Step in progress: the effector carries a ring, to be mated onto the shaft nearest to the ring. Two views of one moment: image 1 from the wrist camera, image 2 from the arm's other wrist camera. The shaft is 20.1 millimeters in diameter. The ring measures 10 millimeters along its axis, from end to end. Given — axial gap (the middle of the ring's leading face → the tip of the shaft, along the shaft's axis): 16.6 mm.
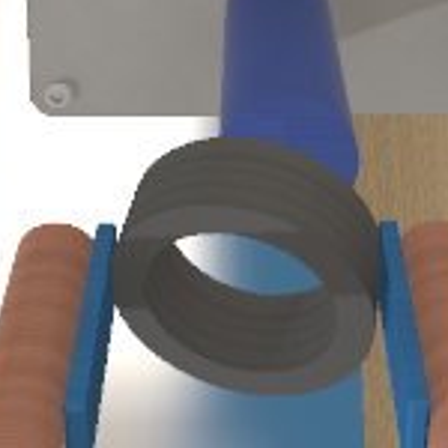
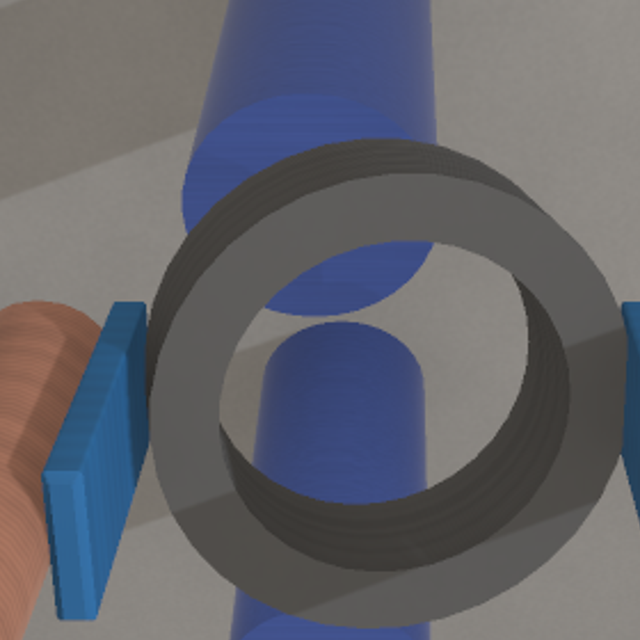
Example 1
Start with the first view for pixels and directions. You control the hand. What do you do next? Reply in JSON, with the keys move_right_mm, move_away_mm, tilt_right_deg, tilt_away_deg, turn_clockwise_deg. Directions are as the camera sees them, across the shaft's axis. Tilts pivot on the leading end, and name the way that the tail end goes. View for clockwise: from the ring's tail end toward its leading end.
{"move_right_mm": 4.8, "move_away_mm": 2.2, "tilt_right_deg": 12, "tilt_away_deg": -14, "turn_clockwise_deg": 0}
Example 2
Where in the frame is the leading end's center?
[254, 230]
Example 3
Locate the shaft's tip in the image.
[288, 161]
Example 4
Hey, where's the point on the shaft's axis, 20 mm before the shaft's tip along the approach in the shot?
[295, 264]
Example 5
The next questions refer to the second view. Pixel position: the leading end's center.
[370, 356]
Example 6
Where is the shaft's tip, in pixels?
[311, 210]
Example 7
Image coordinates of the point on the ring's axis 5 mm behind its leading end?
[384, 383]
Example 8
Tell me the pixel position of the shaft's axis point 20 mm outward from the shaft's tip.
[296, 362]
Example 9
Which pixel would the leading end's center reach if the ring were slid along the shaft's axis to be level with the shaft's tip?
[374, 231]
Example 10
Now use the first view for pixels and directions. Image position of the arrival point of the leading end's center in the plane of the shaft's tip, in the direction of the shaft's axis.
[253, 149]
